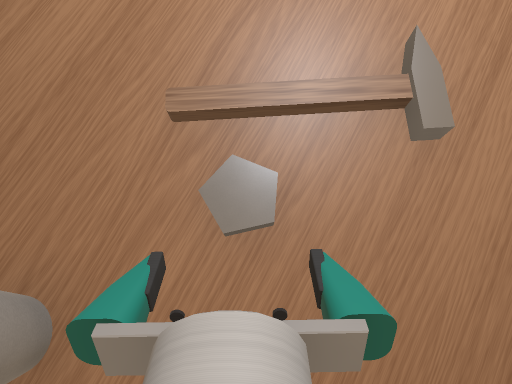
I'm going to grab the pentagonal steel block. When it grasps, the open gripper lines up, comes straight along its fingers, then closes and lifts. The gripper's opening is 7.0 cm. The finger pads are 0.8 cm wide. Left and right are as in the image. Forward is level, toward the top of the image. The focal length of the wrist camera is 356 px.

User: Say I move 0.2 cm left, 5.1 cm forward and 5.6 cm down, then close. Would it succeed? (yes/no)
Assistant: no

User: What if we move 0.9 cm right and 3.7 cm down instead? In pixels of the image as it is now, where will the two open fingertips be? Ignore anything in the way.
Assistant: [196, 265] and [316, 263]

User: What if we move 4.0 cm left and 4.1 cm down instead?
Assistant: [115, 265] and [233, 263]
